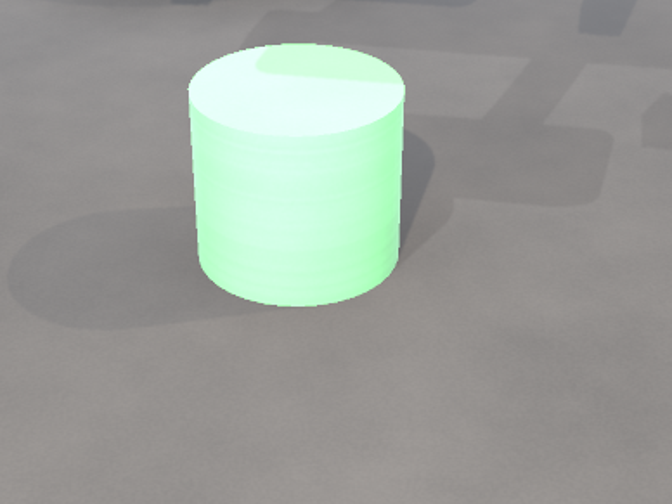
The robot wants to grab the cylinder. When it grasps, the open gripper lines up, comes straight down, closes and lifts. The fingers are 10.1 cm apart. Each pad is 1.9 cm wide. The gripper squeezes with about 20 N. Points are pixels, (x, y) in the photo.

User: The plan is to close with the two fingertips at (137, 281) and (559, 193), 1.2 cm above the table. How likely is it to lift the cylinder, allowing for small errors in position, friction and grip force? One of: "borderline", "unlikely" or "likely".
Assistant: borderline
